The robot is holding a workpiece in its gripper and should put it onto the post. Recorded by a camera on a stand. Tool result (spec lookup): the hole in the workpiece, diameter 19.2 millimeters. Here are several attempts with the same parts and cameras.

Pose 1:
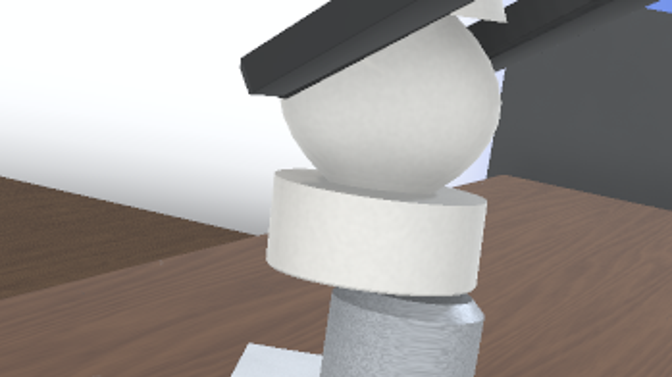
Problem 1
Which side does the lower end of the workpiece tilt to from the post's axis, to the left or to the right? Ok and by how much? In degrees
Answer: Right, 2°
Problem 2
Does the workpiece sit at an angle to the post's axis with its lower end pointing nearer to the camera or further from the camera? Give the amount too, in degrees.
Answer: Nearer, 1°
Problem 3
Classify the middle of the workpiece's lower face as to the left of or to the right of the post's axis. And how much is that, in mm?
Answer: Left, 5.0 mm
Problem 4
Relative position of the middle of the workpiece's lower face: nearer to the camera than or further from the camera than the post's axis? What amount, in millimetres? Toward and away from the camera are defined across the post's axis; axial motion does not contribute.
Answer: Further, 1.2 mm
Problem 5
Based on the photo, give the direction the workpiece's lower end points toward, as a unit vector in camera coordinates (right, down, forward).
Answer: [-0.14, 0.94, 0.30]

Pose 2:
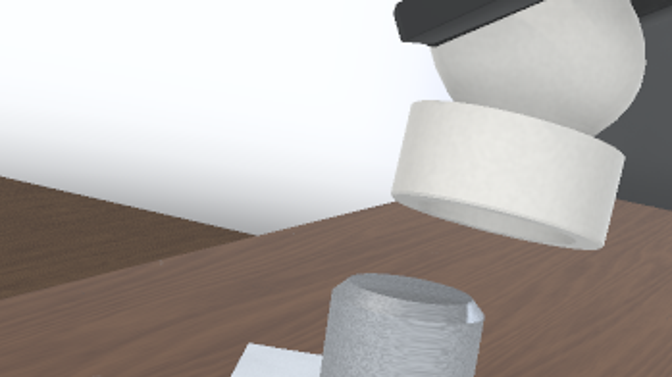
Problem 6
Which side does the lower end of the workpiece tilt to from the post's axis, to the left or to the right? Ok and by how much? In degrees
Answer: Left, 4°
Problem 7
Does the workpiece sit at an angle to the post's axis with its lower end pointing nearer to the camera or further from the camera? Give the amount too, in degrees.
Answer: Nearer, 14°
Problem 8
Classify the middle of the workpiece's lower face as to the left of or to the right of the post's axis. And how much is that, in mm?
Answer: Right, 8.7 mm
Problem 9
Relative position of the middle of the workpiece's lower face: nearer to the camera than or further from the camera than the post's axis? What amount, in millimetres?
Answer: Nearer, 5.4 mm
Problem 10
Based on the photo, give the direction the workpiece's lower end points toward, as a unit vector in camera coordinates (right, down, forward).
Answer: [-0.23, 0.97, 0.08]

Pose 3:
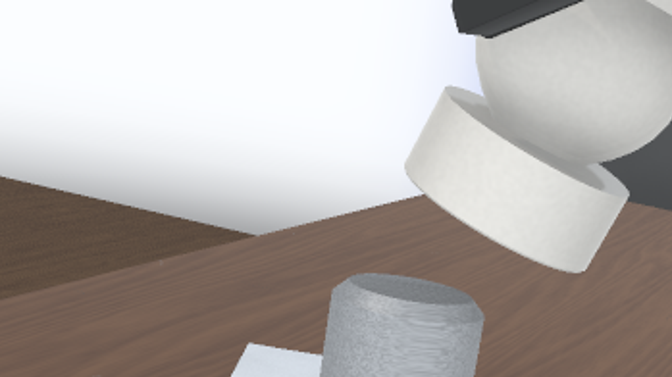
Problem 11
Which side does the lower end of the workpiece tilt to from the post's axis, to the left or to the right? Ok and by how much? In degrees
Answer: Left, 19°
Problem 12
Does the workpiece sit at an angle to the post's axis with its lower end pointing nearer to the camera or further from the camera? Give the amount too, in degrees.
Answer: Further, 4°
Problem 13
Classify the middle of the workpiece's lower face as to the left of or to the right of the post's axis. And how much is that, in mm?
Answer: Right, 8.7 mm
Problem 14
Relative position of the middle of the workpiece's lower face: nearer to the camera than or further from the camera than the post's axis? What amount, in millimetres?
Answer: Further, 4.1 mm
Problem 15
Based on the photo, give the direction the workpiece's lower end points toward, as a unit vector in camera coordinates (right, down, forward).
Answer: [-0.49, 0.80, 0.34]

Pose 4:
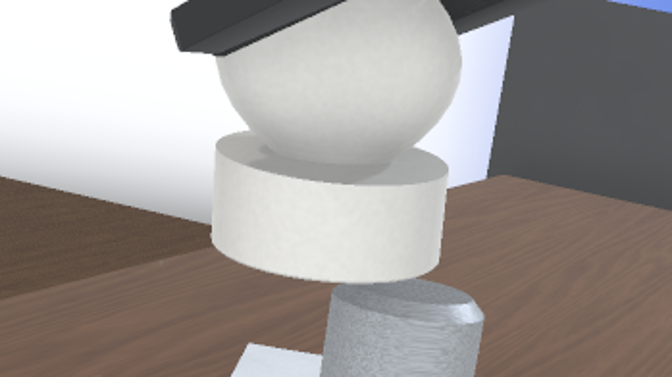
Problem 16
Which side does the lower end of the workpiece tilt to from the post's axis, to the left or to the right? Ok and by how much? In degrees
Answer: Right, 3°
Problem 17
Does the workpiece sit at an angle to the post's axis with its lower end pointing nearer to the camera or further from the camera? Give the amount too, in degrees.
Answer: Further, 6°
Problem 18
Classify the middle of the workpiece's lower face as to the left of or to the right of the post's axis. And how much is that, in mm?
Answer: Left, 10.4 mm
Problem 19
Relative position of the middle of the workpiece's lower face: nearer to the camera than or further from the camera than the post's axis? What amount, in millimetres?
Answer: Nearer, 12.4 mm
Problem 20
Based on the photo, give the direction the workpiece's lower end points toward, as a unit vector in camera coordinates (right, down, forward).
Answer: [-0.13, 0.90, 0.42]

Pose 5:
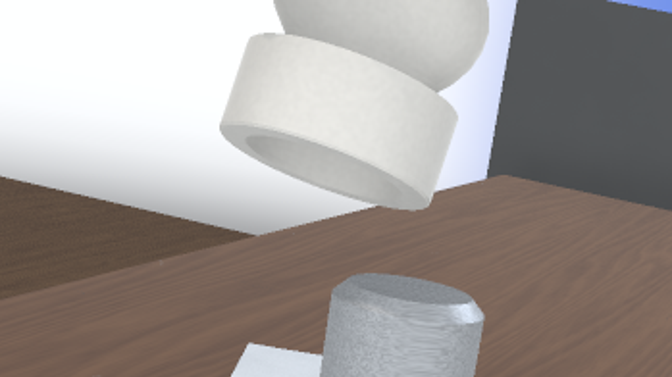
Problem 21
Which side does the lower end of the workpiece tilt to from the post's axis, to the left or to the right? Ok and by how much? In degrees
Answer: Left, 10°
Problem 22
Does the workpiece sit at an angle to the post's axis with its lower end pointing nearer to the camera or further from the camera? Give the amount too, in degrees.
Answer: Nearer, 19°
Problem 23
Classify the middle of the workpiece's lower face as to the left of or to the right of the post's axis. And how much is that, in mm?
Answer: Left, 12.1 mm
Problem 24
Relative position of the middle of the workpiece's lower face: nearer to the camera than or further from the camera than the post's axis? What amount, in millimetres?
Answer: Nearer, 4.1 mm
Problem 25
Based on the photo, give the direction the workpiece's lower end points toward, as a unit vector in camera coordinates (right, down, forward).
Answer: [-0.31, 0.95, -0.02]

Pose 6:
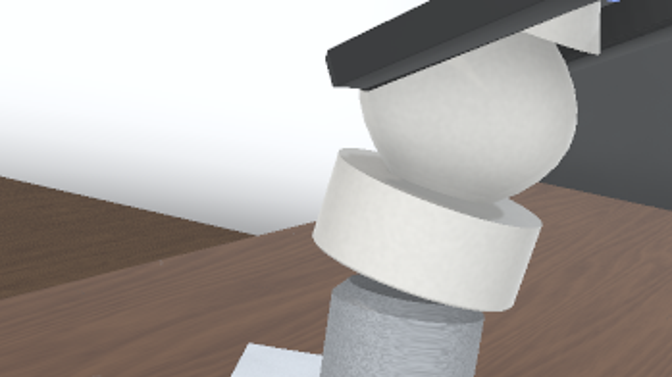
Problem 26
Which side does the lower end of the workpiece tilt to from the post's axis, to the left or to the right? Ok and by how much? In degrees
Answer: Left, 9°
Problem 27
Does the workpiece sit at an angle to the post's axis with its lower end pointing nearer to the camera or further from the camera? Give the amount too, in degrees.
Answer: Further, 2°
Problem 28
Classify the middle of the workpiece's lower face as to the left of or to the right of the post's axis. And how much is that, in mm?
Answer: Left, 0.1 mm
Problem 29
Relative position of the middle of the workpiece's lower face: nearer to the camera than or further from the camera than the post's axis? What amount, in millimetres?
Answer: Further, 0.1 mm
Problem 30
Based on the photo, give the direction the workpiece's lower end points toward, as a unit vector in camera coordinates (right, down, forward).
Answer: [-0.34, 0.88, 0.33]
